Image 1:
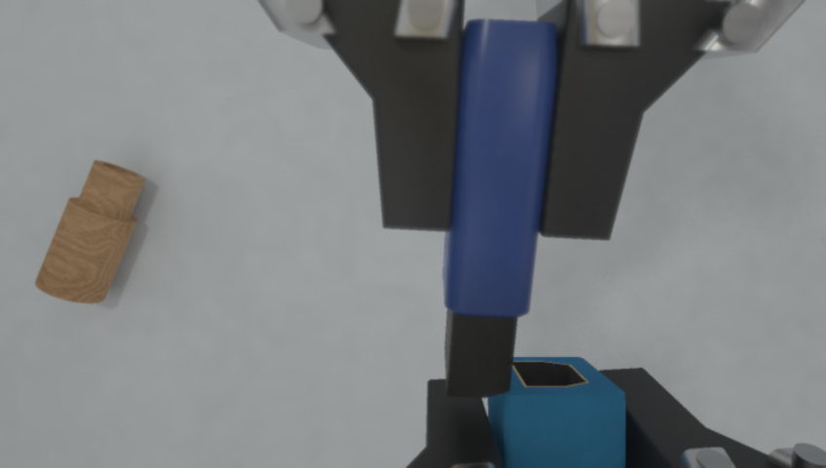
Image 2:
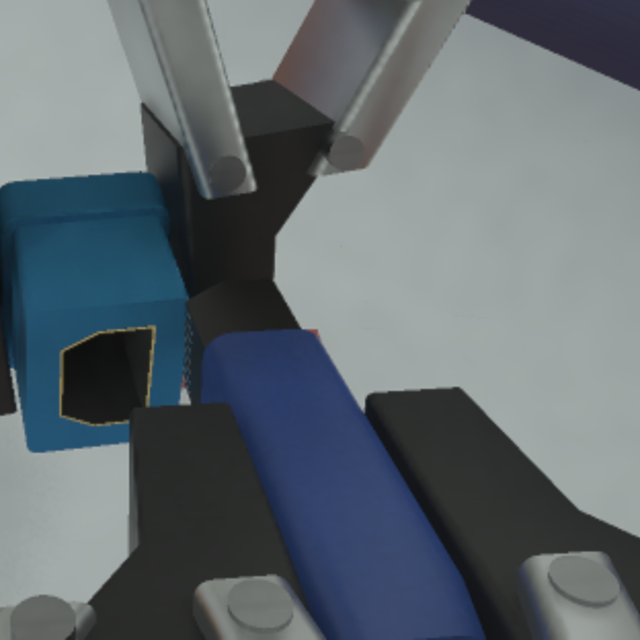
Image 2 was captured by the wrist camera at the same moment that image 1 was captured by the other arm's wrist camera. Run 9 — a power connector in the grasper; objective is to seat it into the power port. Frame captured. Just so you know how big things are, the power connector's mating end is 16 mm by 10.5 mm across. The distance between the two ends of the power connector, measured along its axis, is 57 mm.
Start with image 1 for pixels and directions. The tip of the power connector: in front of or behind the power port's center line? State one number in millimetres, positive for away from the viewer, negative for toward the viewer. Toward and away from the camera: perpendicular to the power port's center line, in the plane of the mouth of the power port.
-9.7
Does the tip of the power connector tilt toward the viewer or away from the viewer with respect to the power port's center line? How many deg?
away, 13.9 degrees
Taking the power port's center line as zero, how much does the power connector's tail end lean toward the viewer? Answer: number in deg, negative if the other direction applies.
13.9
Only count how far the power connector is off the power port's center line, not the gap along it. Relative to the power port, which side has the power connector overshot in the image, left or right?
Left
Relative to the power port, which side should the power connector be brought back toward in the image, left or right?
Right
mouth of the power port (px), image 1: (547, 373)
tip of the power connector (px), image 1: (475, 372)
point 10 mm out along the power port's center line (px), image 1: (547, 320)
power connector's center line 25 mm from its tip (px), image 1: (487, 235)
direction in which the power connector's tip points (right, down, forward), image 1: [-0.05, 0.96, 0.26]
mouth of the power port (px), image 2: (105, 379)
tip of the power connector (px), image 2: (226, 338)
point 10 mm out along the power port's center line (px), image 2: (121, 442)
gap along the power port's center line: 2.2 mm
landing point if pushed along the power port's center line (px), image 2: (221, 325)
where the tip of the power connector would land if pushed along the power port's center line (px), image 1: (475, 385)
